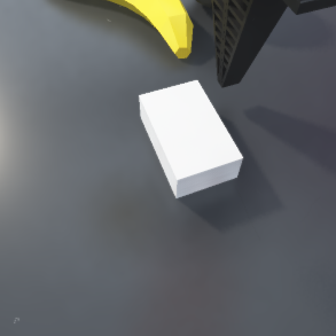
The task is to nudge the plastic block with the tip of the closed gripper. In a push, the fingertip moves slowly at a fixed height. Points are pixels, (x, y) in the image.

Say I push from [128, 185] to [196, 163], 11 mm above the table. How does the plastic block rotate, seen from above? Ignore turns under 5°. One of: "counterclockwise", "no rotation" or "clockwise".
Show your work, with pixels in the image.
In the image, it goes mostly right.
The center of mass is at [187, 135].
The push's line passes below the center of mass.
Pushing right, below the center of mass, turns it counterclockwise.
Answer: counterclockwise
